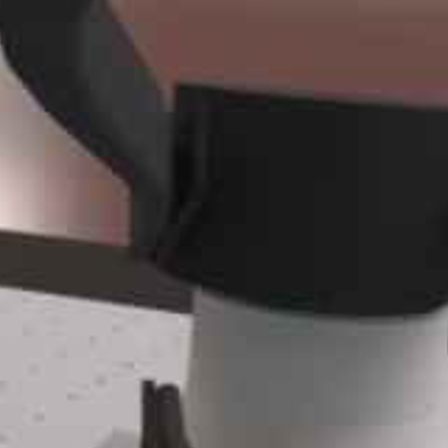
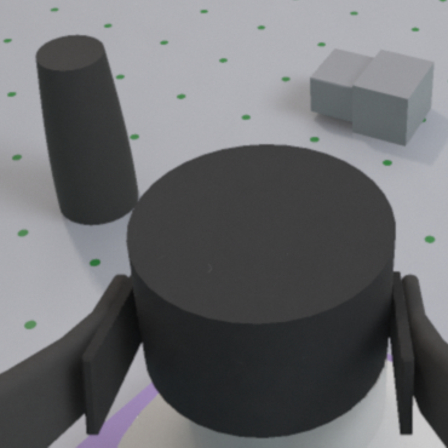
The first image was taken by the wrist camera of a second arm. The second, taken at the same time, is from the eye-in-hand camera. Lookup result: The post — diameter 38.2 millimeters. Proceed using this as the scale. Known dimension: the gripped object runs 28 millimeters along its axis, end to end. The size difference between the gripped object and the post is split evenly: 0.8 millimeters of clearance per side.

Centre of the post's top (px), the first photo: (322, 289)
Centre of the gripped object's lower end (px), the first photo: (304, 279)
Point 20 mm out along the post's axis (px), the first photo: (334, 157)
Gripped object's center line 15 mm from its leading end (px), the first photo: (314, 180)
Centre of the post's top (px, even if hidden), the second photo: (283, 342)
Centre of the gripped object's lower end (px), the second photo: (267, 338)
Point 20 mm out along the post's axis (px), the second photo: (279, 263)
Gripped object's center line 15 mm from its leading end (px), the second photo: (264, 278)
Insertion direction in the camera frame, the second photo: [0.00, 0.79, 0.61]
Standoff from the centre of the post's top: 1.4 mm
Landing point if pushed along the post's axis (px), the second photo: (267, 343)
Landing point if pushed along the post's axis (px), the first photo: (303, 289)
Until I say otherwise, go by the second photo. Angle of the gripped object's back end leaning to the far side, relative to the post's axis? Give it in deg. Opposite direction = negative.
0.3
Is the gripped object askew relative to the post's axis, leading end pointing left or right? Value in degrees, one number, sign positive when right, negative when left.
-1.0
